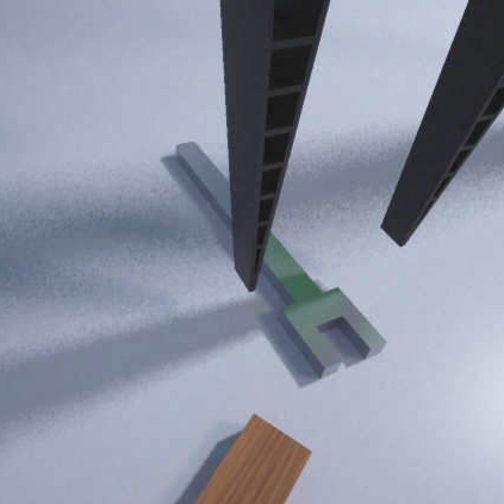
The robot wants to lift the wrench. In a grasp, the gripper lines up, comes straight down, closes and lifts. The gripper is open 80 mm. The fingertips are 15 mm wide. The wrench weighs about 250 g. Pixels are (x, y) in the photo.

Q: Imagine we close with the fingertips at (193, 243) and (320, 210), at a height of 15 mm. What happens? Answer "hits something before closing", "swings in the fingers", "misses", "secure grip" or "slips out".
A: misses
